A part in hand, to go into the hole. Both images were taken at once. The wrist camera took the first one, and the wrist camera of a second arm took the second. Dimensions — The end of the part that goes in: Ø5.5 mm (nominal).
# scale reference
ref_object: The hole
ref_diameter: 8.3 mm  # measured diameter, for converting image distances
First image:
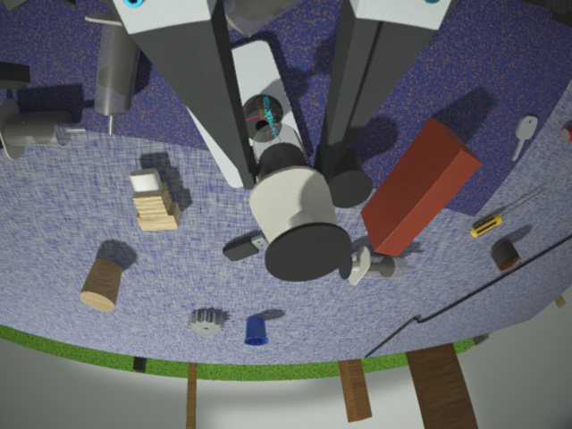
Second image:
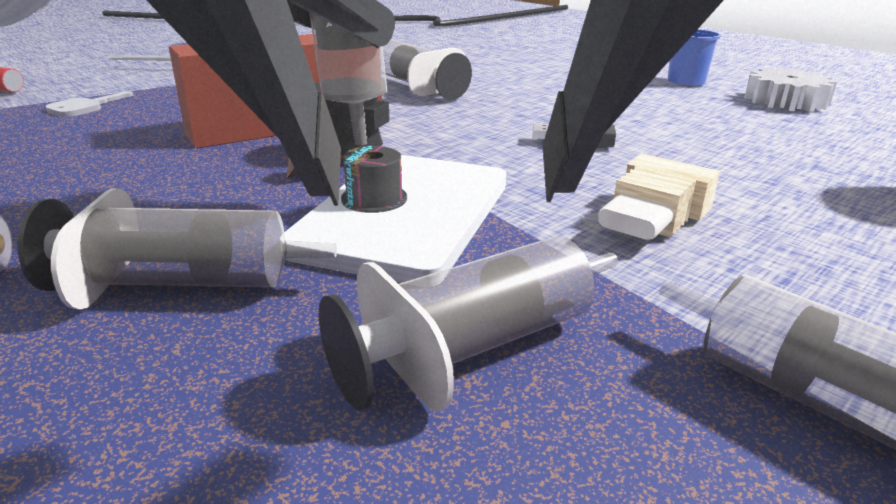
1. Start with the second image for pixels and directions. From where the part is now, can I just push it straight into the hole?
Not yet. Swing the part's rear end 4° right and 4° to the near side, pivoting on its tip. Move the part 4 mm right and 2 mm to the near side. Then slide it straight in.
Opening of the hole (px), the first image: (262, 126)
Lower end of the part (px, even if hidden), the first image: (271, 127)
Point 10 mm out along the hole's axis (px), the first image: (262, 134)
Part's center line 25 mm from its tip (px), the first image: (278, 150)
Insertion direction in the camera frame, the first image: [-0.09, -0.70, 0.71]
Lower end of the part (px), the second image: (361, 143)
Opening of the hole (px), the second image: (372, 155)
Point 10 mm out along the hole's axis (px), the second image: (371, 129)
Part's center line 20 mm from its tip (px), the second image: (354, 89)
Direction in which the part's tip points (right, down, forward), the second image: [0.06, 0.90, 0.43]
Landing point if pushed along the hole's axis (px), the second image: (361, 153)
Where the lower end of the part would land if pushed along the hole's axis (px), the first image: (270, 124)
